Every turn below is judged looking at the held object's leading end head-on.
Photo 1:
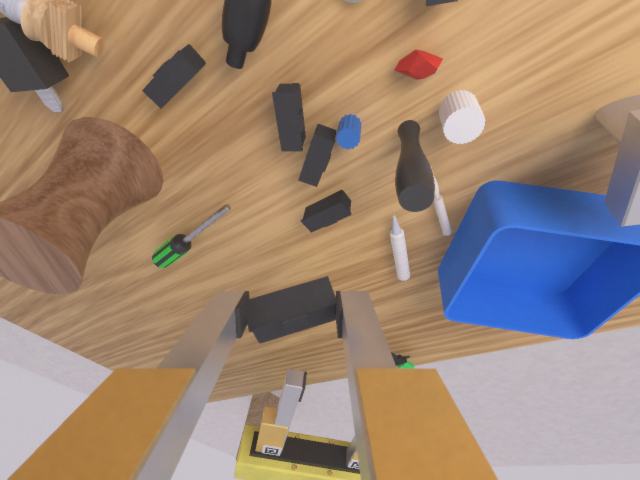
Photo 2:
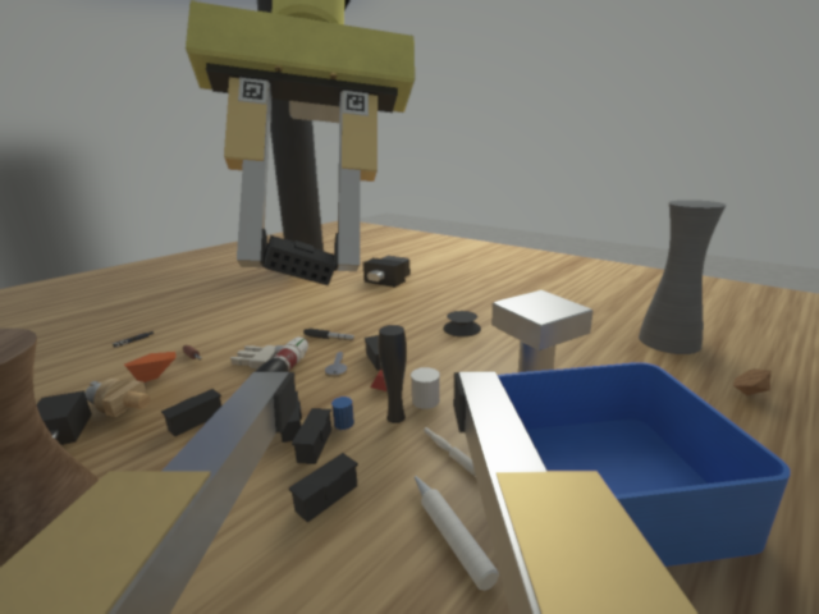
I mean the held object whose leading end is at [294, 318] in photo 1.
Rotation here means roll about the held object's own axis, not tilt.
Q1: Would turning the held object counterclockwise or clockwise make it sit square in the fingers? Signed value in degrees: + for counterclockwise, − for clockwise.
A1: 17

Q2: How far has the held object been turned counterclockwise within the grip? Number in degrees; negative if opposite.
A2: -17

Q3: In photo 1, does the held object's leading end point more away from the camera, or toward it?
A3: away

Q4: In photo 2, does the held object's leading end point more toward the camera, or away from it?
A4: toward
